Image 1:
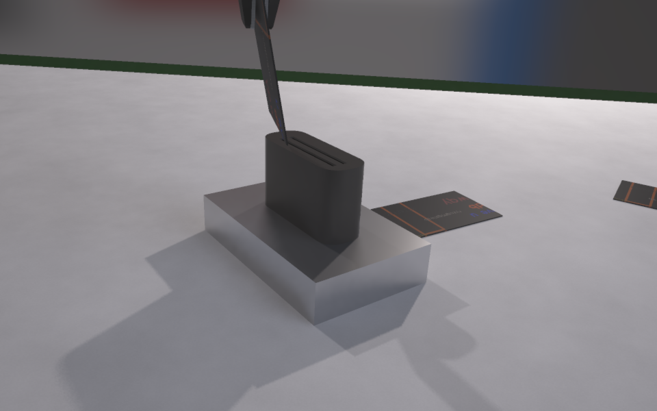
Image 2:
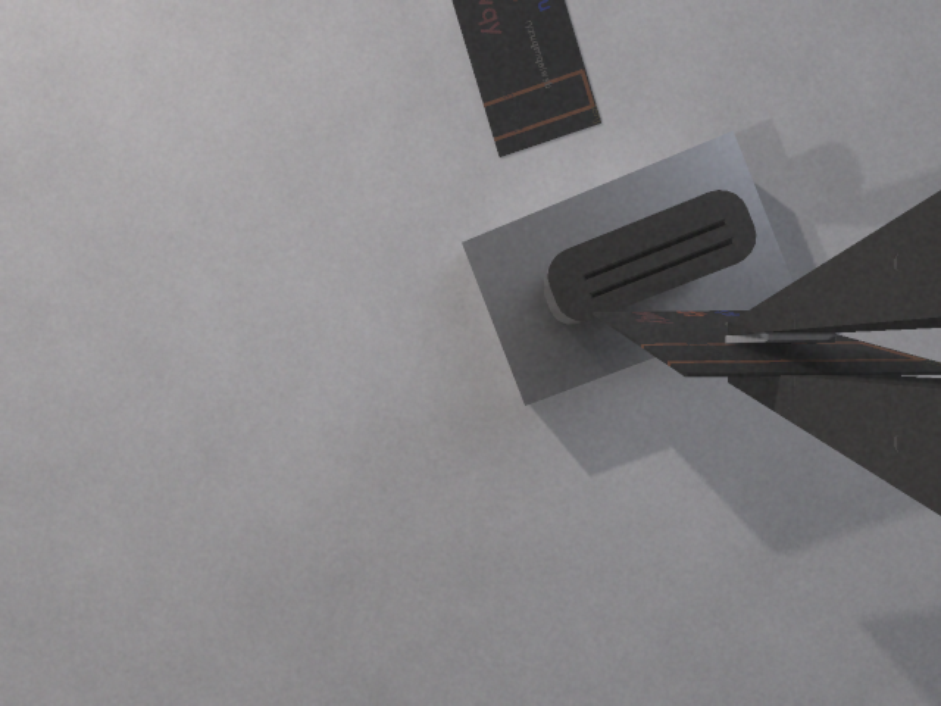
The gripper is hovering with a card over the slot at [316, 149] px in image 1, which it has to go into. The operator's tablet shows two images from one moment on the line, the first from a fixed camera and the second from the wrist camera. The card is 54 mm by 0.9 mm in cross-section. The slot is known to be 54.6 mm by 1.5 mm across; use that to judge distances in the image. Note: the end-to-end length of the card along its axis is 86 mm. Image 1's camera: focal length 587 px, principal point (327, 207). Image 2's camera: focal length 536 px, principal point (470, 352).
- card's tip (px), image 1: (277, 127)
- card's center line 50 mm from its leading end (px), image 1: (263, 40)
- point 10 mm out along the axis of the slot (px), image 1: (317, 133)
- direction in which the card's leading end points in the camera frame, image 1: [0.11, 0.85, 0.52]
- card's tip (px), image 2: (670, 312)
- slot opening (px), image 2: (654, 250)
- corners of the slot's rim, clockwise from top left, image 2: (587, 275), (722, 221), (724, 225), (588, 278)
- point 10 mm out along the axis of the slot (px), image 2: (661, 245)
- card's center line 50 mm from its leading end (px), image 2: (738, 339)
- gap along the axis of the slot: 14.9 mm
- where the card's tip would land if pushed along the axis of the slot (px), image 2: (659, 314)
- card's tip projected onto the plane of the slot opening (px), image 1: (277, 152)

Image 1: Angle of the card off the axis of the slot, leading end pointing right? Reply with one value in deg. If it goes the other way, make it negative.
9

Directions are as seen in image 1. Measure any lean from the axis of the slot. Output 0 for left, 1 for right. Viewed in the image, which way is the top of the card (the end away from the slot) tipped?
0

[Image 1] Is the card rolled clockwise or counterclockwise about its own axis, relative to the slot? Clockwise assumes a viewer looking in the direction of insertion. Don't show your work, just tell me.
clockwise

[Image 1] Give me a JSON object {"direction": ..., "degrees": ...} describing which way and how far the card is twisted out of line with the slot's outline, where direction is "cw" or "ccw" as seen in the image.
{"direction": "cw", "degrees": 21}

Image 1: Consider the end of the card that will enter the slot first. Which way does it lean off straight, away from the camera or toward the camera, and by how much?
Away from the camera, 7°

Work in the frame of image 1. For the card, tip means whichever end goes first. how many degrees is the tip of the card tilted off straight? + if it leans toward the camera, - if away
-7°

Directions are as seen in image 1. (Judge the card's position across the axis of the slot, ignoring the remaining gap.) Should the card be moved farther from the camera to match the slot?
Yes

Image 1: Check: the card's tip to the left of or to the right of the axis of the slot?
left

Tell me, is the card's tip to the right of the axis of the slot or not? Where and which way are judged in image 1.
no
